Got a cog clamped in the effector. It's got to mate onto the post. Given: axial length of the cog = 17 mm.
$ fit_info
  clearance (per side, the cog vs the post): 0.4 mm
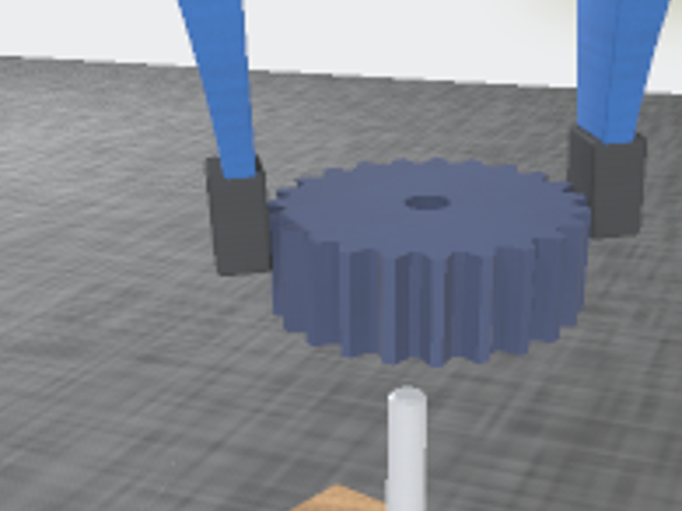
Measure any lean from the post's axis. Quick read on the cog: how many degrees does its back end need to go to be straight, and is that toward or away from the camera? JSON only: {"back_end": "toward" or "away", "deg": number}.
{"back_end": "away", "deg": 3}
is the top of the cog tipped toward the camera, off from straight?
yes
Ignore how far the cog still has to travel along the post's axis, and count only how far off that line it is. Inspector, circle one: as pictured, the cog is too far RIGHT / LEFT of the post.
Right
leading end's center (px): (425, 298)
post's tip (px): (407, 393)
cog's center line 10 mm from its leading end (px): (426, 243)
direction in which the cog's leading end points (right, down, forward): [0.02, 0.88, 0.48]
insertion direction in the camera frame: [0.01, 0.90, 0.43]
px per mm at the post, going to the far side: 2.3
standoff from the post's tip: 17.4 mm
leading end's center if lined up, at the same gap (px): (409, 301)
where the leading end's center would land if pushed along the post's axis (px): (423, 391)
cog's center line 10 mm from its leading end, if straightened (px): (426, 242)
